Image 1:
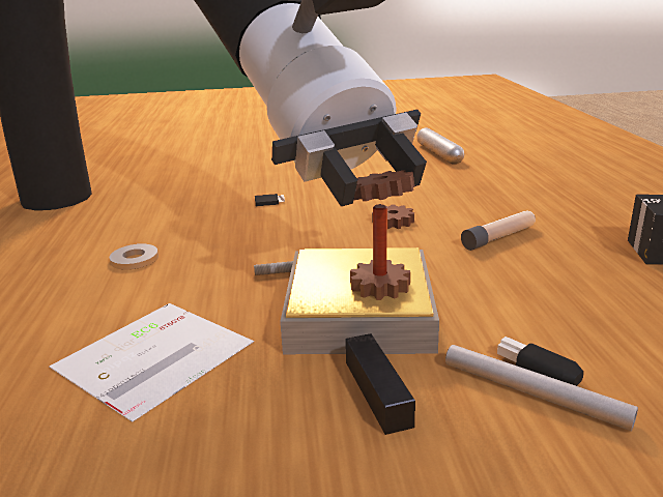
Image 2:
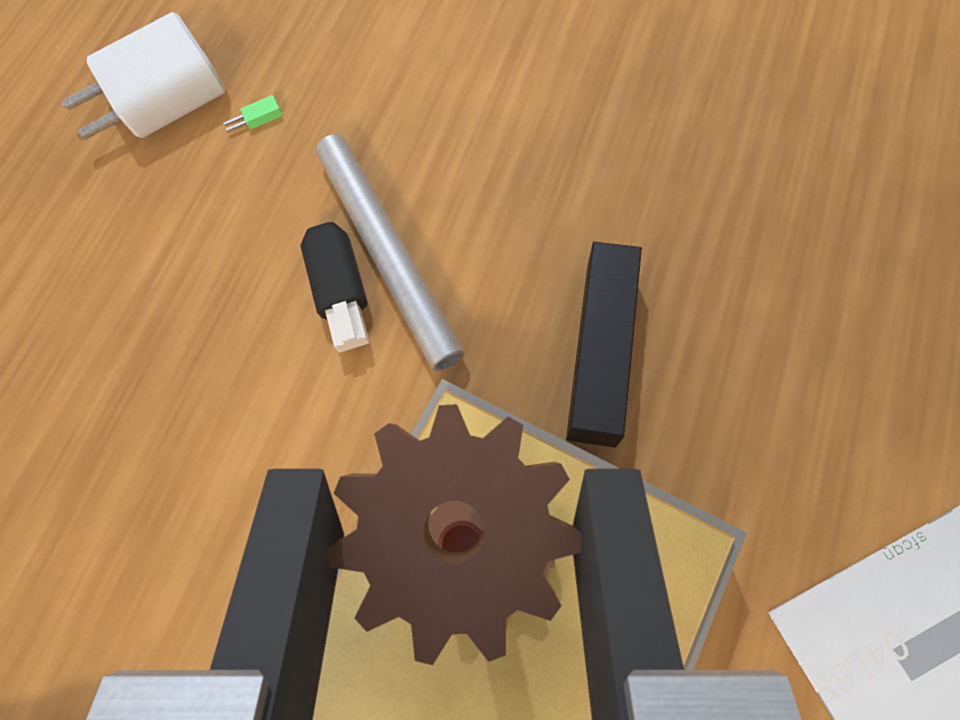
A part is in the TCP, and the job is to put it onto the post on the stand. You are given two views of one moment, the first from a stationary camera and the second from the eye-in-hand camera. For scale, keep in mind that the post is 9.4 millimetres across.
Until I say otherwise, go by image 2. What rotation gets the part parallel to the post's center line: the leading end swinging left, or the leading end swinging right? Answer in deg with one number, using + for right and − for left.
4

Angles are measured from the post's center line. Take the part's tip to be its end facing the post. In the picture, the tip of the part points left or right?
left

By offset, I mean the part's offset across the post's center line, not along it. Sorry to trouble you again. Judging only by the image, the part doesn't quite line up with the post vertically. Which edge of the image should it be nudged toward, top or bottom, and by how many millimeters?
Bottom, 3 mm

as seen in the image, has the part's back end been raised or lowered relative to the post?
it's been lowered.

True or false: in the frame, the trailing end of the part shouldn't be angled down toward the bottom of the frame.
True

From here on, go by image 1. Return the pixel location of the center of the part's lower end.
(382, 192)

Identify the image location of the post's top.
(379, 206)

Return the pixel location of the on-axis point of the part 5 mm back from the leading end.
(381, 184)

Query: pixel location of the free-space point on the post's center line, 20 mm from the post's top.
(379, 176)

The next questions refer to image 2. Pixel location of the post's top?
(461, 545)

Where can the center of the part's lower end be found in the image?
(456, 523)

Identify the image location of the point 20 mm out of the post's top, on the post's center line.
(449, 541)

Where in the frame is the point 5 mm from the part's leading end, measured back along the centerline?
(455, 527)

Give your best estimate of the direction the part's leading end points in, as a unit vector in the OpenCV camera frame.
[0.00, 0.13, 0.99]

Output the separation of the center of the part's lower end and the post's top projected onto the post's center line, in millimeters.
10 mm

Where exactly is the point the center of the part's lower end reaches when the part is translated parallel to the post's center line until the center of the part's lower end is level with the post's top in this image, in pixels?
(461, 527)

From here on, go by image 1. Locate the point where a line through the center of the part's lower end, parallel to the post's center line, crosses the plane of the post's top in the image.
(382, 207)

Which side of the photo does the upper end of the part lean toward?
The left.

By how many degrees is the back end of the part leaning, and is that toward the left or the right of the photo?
9°, toward the left.
